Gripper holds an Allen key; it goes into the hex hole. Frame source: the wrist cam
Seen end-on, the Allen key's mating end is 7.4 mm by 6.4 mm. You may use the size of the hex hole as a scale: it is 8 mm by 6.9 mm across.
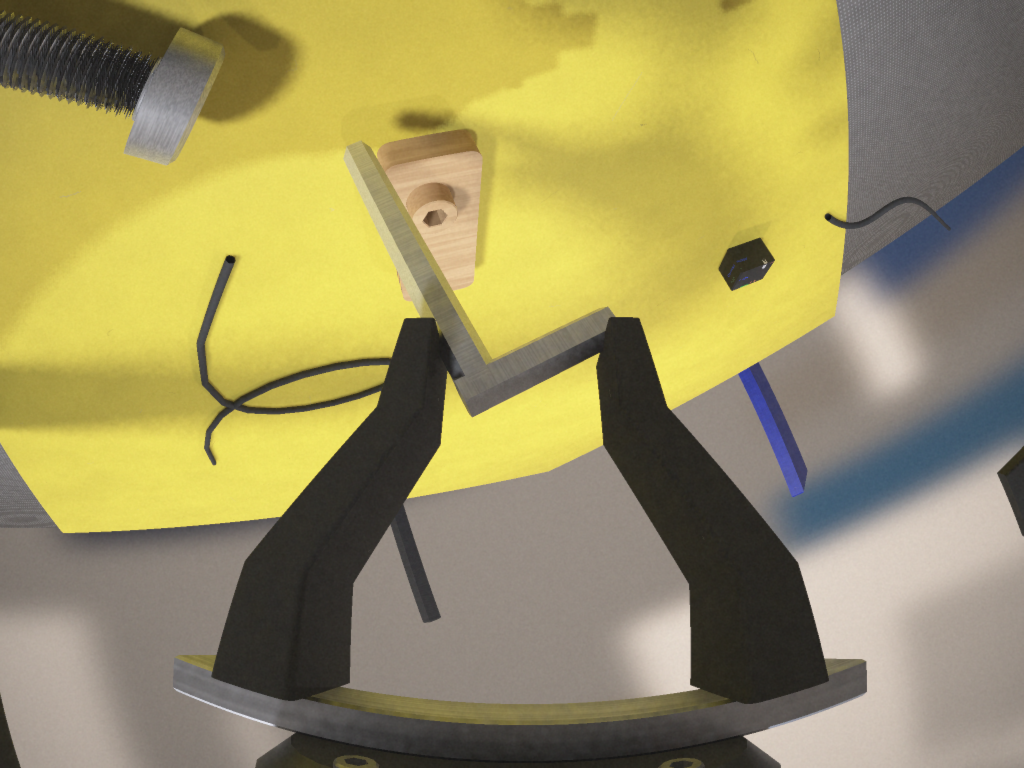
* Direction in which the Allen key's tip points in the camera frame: [-0.47, -0.81, 0.34]
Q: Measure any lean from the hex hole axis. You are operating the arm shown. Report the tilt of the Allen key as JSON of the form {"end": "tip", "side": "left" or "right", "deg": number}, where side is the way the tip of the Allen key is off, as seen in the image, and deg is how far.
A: {"end": "tip", "side": "left", "deg": 9}
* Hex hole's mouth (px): [435, 218]
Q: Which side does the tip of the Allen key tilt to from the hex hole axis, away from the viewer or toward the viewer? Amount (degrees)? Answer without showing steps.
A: Away, 2°
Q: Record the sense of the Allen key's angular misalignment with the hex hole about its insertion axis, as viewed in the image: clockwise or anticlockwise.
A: anticlockwise
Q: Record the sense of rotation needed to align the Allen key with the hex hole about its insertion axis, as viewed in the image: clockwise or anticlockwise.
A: clockwise
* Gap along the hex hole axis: 0.6 mm
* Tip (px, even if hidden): [356, 152]
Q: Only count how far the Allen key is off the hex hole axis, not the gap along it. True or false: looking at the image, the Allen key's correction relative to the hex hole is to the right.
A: True
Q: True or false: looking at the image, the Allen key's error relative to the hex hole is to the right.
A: False
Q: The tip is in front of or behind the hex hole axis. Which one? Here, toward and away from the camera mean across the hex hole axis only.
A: In front
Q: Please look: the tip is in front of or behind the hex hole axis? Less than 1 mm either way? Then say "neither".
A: In front
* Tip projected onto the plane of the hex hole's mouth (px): [356, 150]
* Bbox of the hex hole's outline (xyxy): [423, 209, 447, 226]
